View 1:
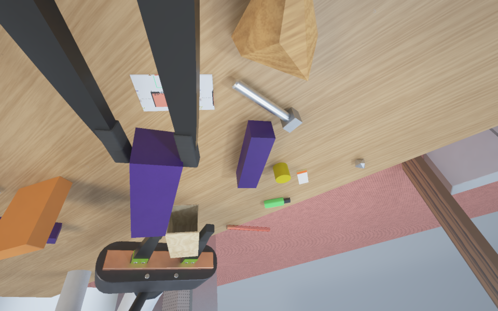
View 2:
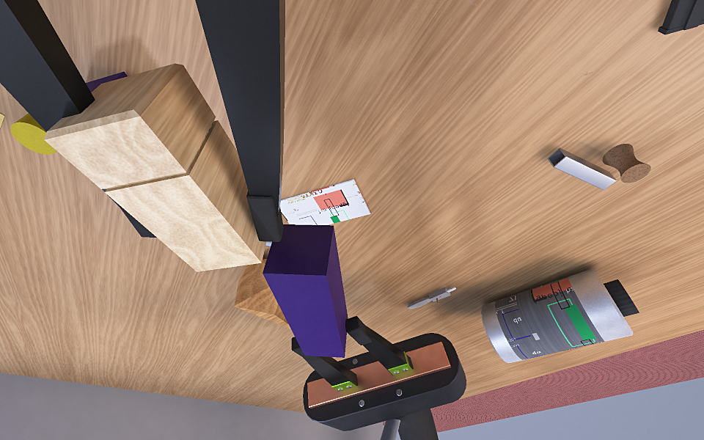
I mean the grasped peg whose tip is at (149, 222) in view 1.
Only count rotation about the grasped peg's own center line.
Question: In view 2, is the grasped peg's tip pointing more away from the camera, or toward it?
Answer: toward

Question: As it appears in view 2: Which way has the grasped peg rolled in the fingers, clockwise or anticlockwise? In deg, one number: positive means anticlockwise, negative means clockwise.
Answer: -14

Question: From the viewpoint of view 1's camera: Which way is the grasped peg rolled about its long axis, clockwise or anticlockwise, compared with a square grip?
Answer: anticlockwise

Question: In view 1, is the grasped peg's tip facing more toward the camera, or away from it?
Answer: away
